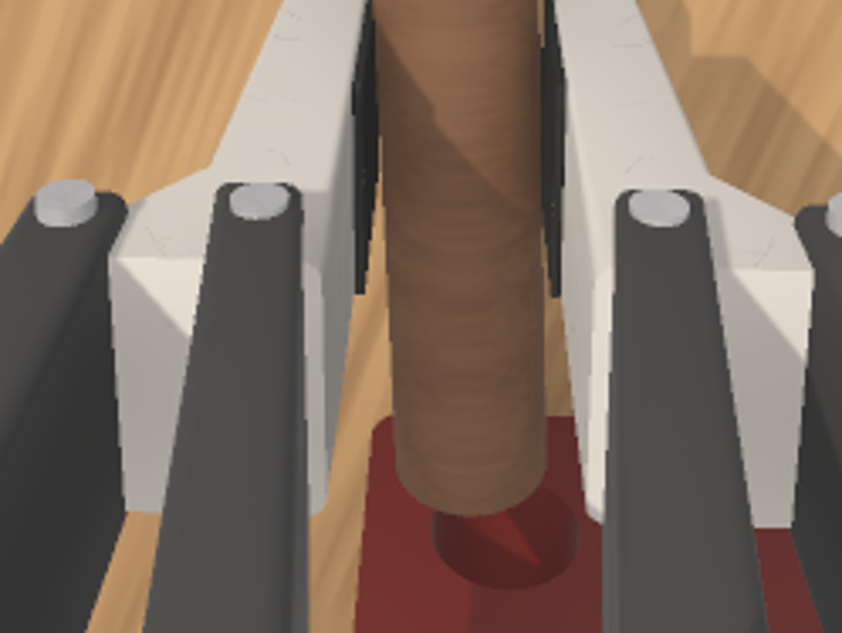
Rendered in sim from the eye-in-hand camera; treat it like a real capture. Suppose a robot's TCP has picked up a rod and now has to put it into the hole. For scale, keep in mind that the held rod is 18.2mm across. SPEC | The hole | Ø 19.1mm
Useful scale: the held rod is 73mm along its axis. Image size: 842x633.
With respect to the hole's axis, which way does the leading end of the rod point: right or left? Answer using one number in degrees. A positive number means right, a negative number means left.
2
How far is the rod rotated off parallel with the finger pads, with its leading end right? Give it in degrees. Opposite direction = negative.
2
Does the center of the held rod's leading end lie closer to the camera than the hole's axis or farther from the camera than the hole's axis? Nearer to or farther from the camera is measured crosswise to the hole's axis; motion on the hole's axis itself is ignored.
Closer
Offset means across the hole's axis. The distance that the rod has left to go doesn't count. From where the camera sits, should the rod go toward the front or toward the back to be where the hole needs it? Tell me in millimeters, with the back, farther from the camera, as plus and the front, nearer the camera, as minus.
+6 mm
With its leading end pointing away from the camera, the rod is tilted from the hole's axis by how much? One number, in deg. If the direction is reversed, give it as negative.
0
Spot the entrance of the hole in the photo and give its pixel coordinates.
[505, 530]
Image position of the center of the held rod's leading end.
[471, 472]
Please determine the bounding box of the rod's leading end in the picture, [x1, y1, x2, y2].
[413, 432, 529, 516]
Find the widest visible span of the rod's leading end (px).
116 px
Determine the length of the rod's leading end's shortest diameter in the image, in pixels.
84 px
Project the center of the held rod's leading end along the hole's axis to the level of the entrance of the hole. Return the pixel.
[470, 563]
